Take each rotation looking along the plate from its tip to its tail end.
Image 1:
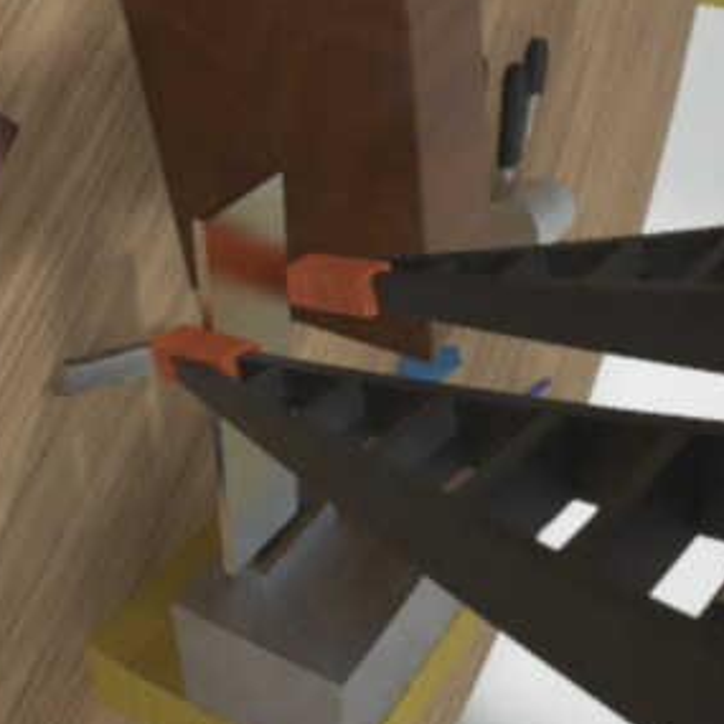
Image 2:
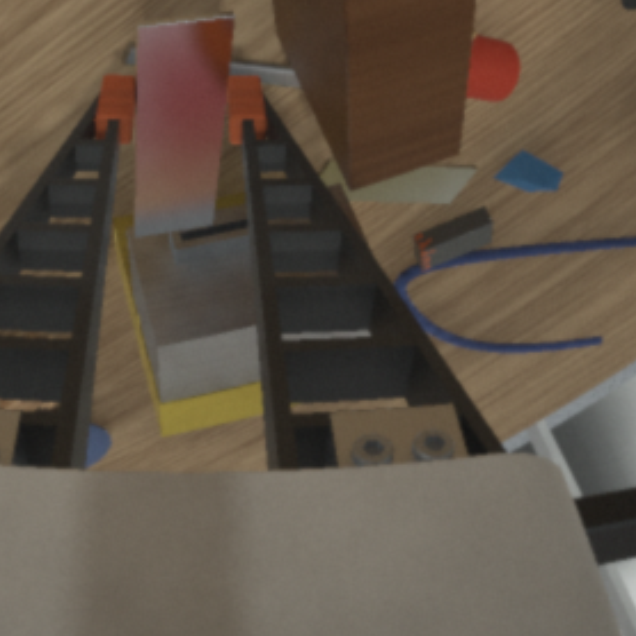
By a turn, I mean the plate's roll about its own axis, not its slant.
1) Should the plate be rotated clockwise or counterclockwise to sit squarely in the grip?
Counterclockwise
